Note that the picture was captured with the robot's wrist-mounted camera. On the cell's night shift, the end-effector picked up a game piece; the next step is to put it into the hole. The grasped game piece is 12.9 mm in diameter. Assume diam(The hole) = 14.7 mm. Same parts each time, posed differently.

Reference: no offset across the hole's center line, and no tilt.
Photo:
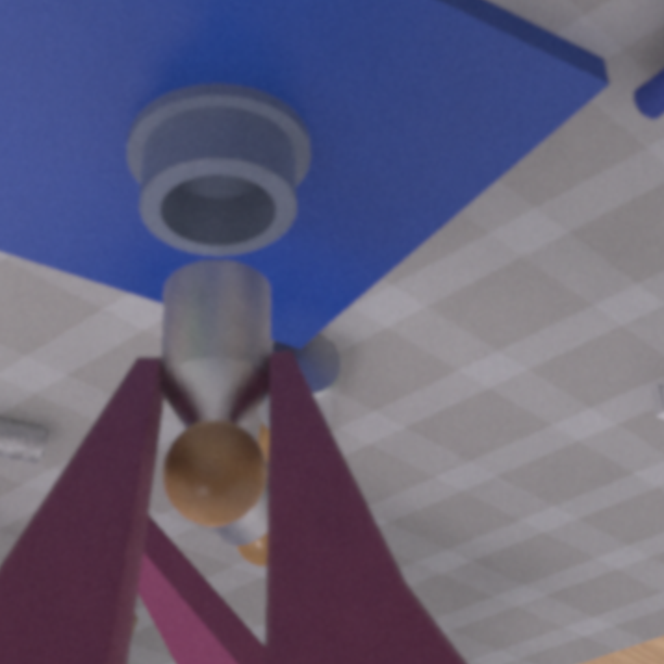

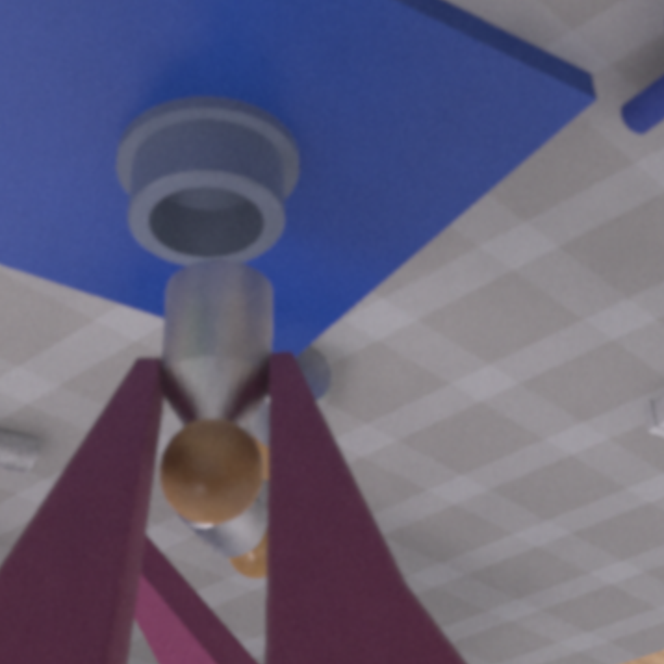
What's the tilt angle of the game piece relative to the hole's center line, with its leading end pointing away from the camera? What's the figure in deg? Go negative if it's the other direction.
+1
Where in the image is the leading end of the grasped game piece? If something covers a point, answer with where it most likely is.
(219,289)

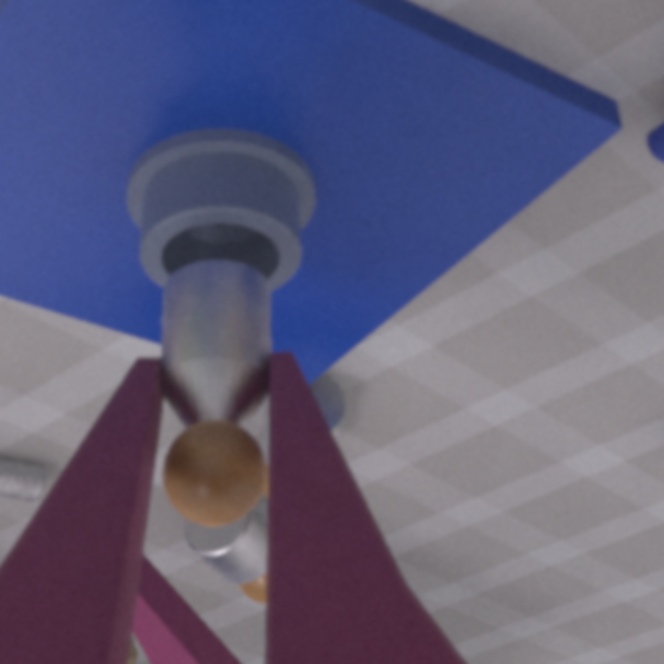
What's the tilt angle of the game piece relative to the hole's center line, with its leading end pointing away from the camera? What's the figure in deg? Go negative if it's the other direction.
0
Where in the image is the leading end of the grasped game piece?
(217,288)
